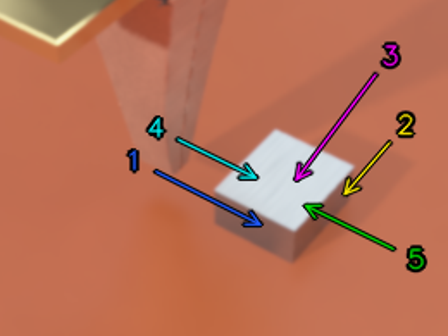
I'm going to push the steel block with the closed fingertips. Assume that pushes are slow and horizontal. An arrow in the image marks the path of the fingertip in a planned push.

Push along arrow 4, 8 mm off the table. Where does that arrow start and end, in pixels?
From (177, 139) to (255, 177)

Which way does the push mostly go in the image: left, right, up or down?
right

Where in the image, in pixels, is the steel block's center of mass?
(283, 195)

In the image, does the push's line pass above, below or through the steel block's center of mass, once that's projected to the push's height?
Through it

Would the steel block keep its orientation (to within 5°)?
Yes.
